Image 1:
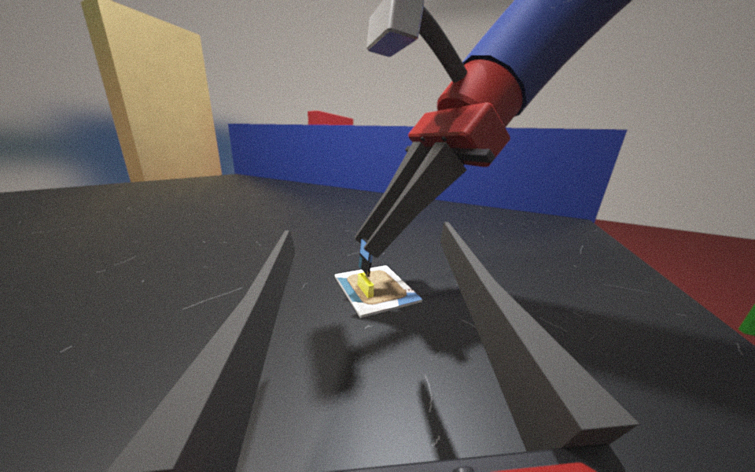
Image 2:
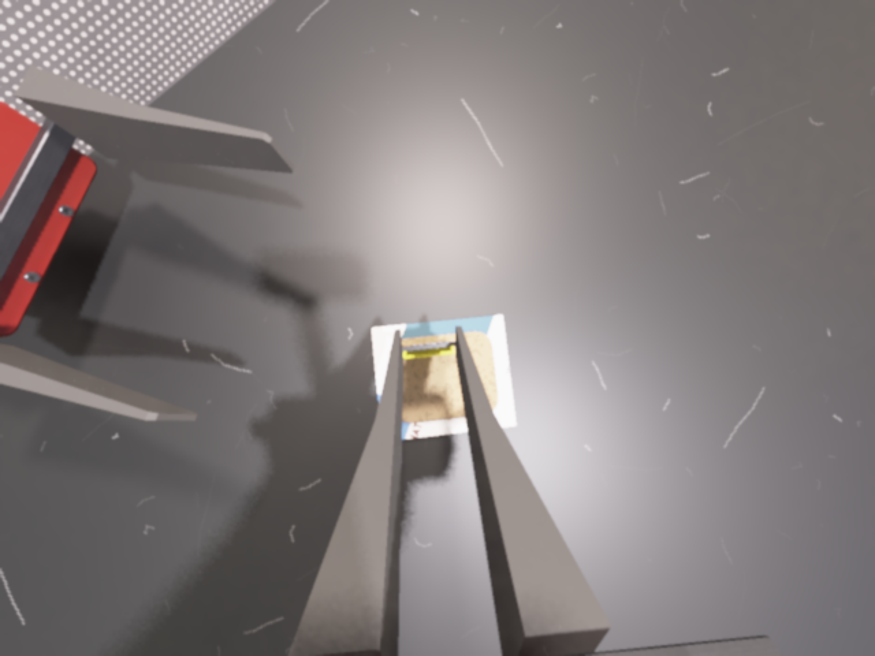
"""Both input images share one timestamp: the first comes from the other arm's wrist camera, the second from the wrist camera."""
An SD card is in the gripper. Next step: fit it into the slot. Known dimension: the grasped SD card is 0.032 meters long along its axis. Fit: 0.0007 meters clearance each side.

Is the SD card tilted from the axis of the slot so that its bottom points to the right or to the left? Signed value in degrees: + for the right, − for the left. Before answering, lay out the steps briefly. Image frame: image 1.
Bottom at (363, 271)
20 mm back along its center line: (366, 253)
If it were straight, that would be at (364, 253)
The difference has a component of 1.7 px to the right
At about 1.04 px/mm, that's 1.7 / 1.04 = 1.6 mm
Its top leans asin(1.6 / 20) = 5° that way, so its bottom points to the left
So: -5
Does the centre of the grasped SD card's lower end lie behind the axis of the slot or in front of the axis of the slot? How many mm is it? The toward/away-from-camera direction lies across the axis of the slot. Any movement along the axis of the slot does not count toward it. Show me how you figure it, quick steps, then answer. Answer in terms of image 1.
Bottom at (363, 271), slot at (365, 278)
Gap along the axis ≈ 8.2 mm
Pushed straight in, it lands at (363, 278)
Its miss has a component of 0.4 px toward the viewer
Scale that way ≈ 0.5 px/mm
Offset = 0.4 / 0.5 = 0.8 mm
So: in front, 0.8 mm
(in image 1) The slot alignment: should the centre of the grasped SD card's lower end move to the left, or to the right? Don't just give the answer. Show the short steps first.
Bottom at (363, 271), slot at (365, 278)
Gap along the axis ≈ 8.2 mm
Pushed straight in, it lands at (363, 278)
Its miss has a component of 1.9 px to the left
Scale that way ≈ 1.0 px/mm
Offset = 1.9 / 1.0 = 1.9 mm
So: right
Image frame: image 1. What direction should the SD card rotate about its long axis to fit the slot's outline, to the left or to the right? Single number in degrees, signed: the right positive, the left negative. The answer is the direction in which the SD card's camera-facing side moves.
0
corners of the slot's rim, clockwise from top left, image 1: (359, 273), (362, 272), (372, 284), (369, 285)
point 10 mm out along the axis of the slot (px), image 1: (365, 269)
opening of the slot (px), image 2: (428, 350)
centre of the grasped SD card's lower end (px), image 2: (428, 345)
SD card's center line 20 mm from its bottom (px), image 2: (428, 346)
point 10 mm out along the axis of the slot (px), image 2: (428, 349)
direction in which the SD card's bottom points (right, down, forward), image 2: [-0.05, 0.00, 1.00]
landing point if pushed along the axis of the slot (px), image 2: (428, 346)
